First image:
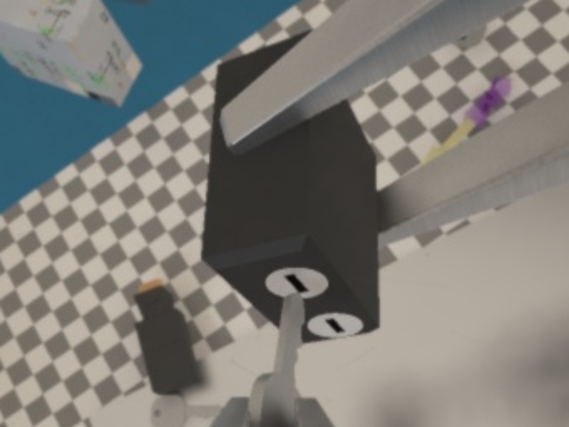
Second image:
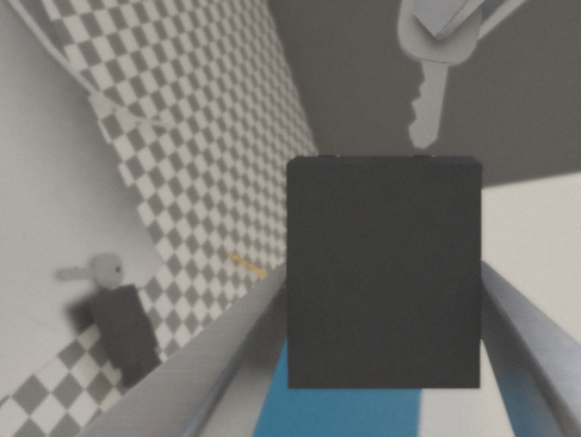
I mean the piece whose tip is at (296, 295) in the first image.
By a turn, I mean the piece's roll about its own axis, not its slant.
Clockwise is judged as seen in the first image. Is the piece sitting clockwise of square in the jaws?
No

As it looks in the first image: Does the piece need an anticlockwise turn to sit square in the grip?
No
